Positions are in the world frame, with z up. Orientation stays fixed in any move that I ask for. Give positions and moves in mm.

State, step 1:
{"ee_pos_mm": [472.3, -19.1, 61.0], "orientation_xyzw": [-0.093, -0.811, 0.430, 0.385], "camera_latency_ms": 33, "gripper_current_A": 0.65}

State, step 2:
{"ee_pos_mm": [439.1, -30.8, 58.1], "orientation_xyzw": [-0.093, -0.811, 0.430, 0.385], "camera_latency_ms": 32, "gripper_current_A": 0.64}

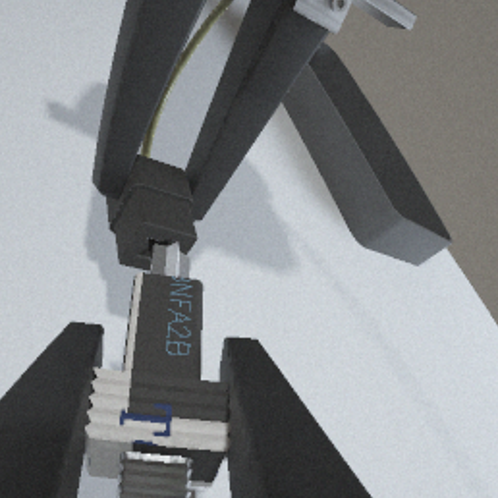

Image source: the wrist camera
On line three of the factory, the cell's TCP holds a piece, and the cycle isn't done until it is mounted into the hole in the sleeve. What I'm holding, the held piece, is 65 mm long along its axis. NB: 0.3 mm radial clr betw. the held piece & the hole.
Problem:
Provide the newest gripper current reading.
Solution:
0.64 A

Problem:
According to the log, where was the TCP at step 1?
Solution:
[472.3, -19.1, 61.0]

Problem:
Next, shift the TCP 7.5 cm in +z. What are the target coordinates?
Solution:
[439.1, -30.8, 133.1]
